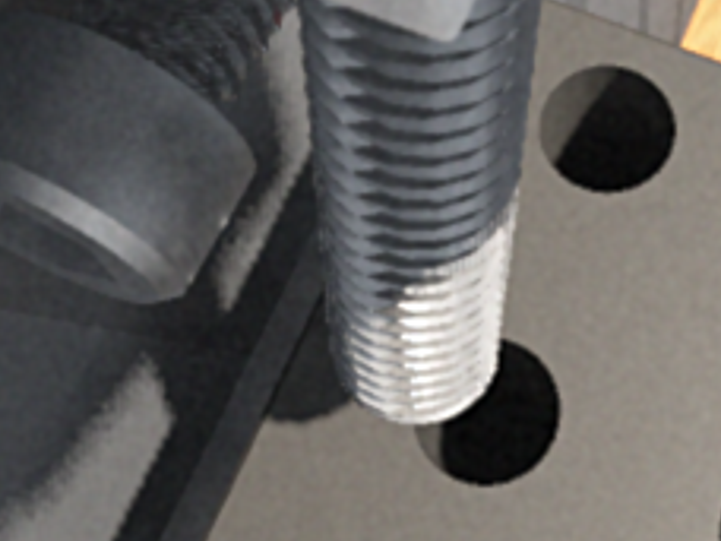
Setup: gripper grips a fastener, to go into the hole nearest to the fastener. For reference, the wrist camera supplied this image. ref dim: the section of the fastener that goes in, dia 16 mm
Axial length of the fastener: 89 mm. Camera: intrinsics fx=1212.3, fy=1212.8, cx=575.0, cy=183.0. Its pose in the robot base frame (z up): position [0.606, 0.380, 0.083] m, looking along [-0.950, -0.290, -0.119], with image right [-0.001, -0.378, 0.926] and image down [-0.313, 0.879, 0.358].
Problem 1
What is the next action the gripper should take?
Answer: Swing the fastener's back end 6.5° to the left and 17.6° toward the bottom of the picture, pivoting on its leading end. Shift the fastener 5.1 mm to the right and 1.9 mm toward the bottom of the picture. Then push it straight in.
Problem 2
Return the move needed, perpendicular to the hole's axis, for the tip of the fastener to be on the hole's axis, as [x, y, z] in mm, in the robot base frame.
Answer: [0.0, -0.2, 5.5]
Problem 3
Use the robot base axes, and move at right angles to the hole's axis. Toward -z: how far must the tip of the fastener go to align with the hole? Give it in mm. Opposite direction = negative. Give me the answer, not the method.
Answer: -5.5
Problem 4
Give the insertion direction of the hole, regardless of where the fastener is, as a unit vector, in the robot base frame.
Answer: [-1.00, 0.00, 0.00]
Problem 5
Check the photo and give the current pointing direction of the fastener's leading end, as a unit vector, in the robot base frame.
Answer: [-0.95, 0.32, 0.01]
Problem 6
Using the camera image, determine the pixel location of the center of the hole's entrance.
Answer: (486, 410)
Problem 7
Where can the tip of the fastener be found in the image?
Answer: (415, 353)
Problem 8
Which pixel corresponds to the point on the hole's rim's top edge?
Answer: (488, 337)
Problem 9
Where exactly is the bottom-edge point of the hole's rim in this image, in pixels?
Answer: (485, 486)
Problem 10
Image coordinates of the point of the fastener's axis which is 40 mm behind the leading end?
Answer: (418, 86)
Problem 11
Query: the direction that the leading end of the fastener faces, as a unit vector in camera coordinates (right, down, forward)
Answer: [-0.11, 0.58, 0.80]
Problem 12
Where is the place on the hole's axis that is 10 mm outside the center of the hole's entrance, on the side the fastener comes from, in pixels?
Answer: (480, 398)
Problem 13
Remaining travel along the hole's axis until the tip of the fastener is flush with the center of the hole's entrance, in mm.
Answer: Unclear when looking along the axis: roughly 22 to 38 mm. A side view would help.
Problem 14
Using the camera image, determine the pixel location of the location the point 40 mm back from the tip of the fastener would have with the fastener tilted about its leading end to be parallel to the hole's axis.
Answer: (338, 243)
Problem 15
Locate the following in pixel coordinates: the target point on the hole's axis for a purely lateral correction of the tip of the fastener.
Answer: (467, 373)
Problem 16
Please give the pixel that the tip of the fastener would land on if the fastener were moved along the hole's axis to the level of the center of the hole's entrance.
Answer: (443, 394)
